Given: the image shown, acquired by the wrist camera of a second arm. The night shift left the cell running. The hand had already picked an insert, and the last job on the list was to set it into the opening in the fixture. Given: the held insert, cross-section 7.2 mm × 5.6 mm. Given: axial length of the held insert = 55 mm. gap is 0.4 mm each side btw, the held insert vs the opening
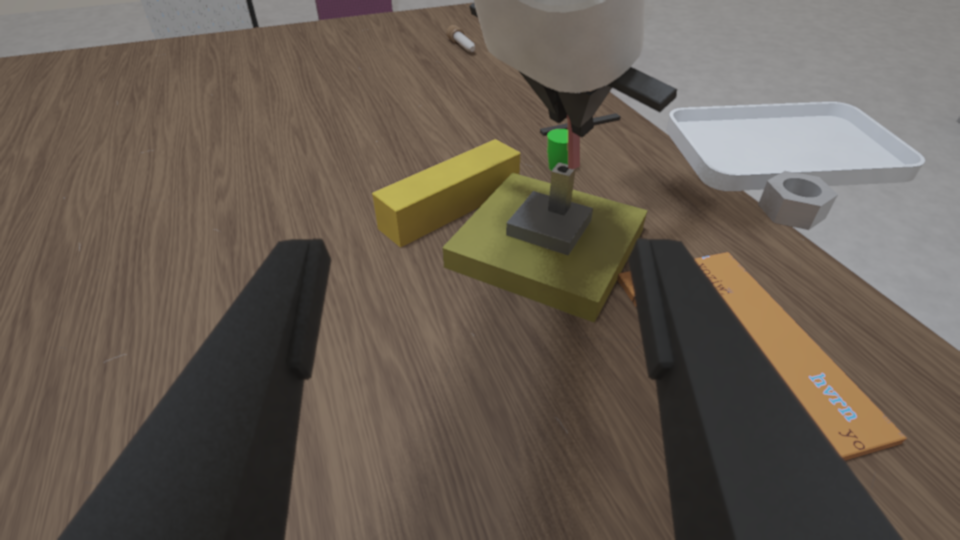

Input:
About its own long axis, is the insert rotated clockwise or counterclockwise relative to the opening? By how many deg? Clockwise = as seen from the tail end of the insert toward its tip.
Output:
Unclear from this view: somewhere between 38.0° clockwise and 0.0°. I'd look again from closer, or from another side.
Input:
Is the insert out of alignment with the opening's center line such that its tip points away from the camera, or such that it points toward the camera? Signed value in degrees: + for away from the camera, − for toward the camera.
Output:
-9.9
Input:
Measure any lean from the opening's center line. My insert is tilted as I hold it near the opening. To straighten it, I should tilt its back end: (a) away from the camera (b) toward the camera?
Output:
b
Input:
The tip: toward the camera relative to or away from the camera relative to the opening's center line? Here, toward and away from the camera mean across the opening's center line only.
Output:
Toward
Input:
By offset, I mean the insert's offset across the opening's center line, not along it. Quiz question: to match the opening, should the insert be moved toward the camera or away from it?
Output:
Away from it
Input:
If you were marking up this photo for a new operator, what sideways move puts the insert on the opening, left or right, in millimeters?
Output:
Left, 6 mm
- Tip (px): (574,167)
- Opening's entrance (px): (563,169)
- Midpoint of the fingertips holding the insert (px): (571,122)
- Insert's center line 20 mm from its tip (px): (573,134)
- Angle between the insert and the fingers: 30.2°
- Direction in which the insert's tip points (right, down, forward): [0.10, 0.86, 0.51]
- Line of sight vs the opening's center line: 59.3°
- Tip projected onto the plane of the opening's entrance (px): (573,171)
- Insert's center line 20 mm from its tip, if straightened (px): (578,136)
